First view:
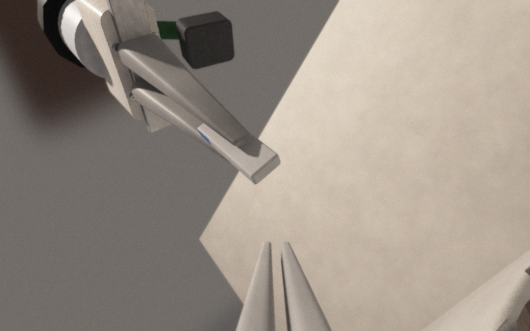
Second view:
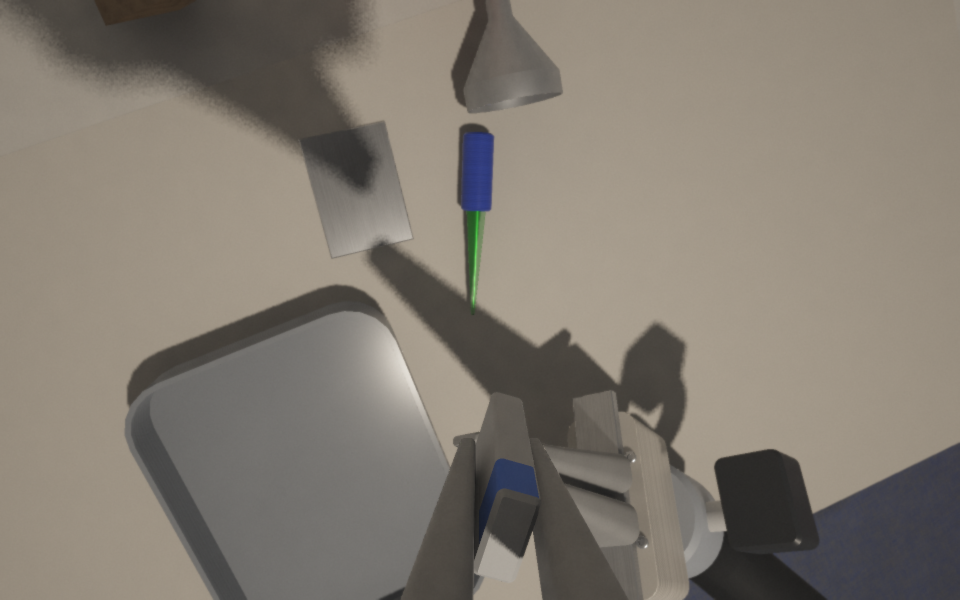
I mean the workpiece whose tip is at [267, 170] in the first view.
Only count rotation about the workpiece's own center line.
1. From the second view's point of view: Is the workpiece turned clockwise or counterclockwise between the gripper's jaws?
clockwise
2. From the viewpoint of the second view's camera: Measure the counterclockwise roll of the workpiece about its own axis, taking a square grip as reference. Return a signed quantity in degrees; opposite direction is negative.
-17
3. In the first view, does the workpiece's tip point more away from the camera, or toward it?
toward
